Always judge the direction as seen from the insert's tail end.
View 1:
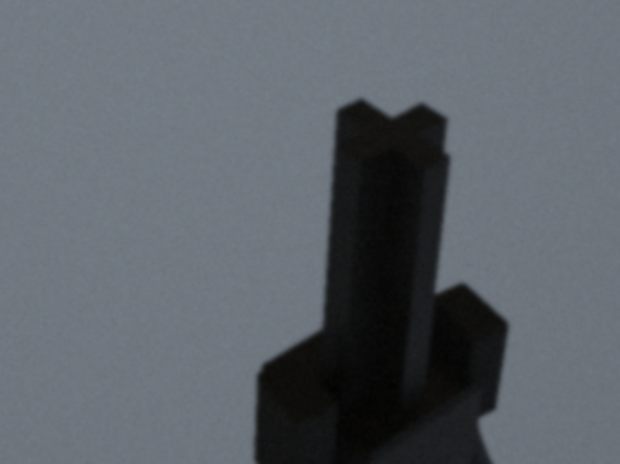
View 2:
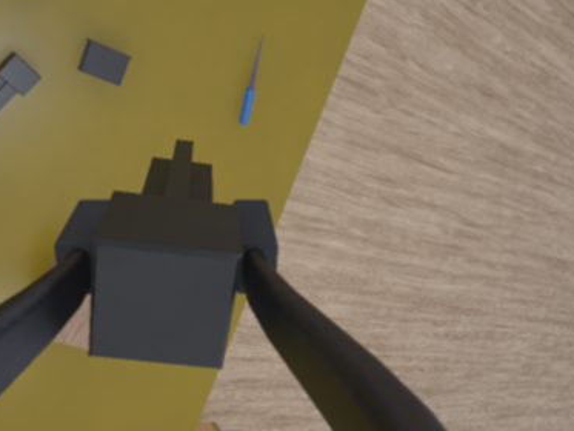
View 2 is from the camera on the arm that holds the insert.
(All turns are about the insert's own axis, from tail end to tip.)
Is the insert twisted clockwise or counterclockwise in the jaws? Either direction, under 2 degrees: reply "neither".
Clockwise
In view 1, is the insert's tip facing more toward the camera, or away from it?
Toward
